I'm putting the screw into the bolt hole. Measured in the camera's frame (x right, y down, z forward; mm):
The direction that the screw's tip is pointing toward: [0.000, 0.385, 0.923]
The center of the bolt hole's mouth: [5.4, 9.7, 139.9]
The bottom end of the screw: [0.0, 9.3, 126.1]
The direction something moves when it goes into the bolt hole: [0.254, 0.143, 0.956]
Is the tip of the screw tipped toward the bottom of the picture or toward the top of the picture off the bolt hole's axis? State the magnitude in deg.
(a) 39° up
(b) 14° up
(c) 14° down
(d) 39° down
c
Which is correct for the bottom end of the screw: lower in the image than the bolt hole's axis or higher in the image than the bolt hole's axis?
Lower
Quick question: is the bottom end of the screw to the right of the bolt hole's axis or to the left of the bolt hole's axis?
Left
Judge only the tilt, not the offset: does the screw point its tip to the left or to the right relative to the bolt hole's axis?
Left
